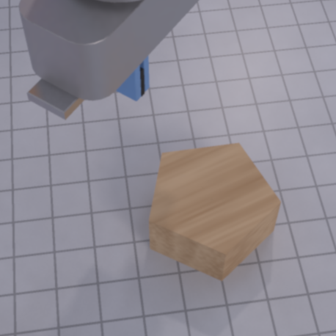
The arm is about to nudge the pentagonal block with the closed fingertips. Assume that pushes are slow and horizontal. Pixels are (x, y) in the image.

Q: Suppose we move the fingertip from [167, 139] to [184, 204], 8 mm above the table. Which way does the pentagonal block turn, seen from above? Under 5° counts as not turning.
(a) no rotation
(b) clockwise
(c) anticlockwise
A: c
